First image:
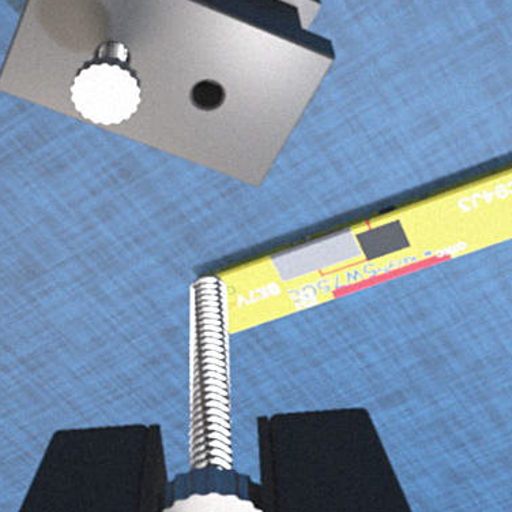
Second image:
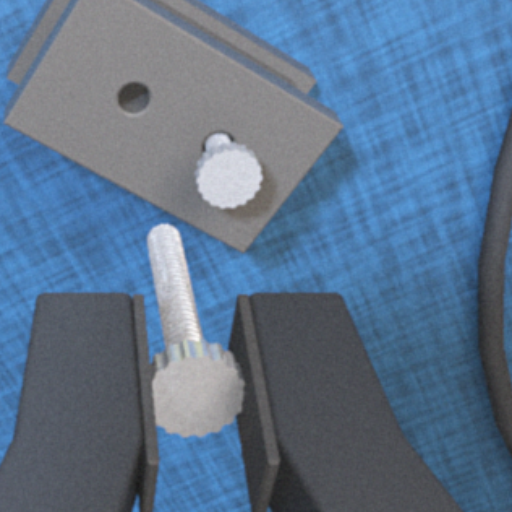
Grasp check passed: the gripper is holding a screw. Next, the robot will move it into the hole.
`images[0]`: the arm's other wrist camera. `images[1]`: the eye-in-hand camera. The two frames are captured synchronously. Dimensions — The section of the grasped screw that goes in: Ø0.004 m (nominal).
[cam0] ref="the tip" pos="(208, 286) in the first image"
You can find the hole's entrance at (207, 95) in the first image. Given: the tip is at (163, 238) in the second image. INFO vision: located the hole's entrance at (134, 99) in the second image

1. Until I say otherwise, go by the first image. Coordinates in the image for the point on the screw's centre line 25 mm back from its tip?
(211, 470)
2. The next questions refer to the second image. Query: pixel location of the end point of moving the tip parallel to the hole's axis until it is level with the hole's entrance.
(135, 98)
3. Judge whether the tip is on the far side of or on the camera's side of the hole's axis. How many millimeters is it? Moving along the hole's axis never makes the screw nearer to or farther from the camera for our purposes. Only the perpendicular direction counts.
camera's side, 0.1 mm
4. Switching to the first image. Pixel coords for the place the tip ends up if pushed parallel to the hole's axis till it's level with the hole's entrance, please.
(206, 96)
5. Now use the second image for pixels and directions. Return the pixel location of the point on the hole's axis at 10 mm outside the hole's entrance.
(139, 125)
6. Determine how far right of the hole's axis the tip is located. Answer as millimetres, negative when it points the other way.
0.3
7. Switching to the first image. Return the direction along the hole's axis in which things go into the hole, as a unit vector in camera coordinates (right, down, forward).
[0.00, -0.54, 0.84]
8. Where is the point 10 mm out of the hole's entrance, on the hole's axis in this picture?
(208, 129)
